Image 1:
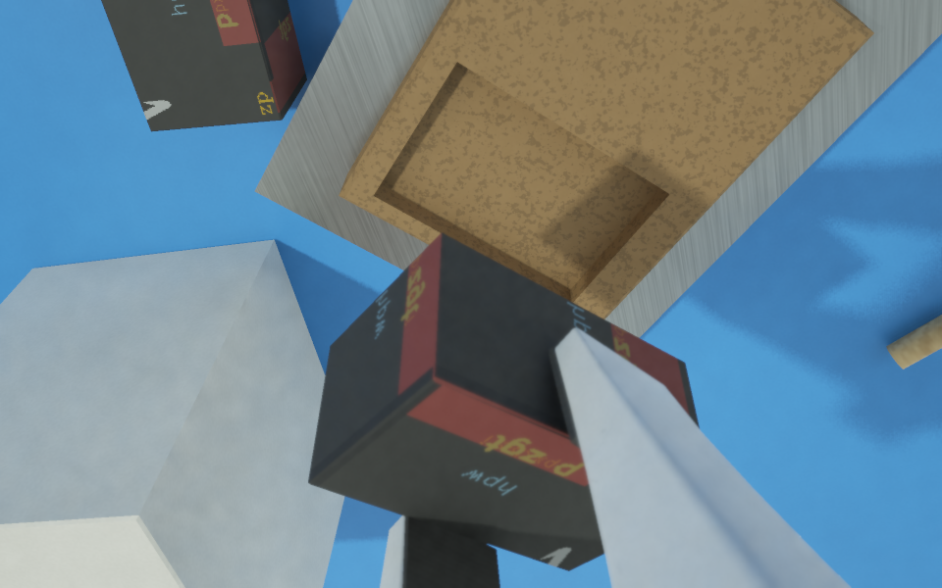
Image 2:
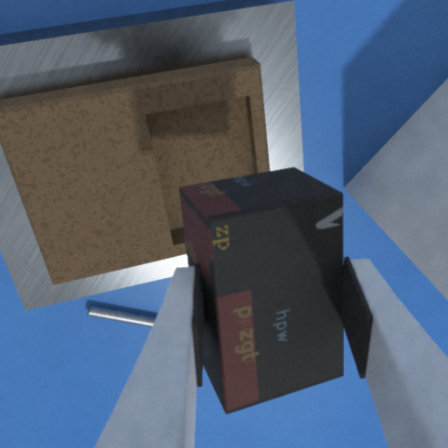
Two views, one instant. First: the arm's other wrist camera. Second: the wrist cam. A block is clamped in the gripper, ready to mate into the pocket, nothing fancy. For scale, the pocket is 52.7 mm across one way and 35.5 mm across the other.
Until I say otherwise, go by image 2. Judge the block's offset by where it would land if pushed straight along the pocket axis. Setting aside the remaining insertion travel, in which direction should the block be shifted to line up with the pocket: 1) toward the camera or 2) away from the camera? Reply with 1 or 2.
1
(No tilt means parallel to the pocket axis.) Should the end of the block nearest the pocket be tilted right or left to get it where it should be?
right
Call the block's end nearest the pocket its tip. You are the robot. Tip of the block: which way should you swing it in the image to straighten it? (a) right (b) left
a
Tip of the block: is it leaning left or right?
Left.
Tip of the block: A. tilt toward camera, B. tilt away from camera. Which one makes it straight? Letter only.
A
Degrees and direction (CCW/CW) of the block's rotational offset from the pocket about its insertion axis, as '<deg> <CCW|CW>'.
5 CW
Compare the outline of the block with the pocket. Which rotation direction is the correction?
Counterclockwise
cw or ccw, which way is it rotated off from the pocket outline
cw
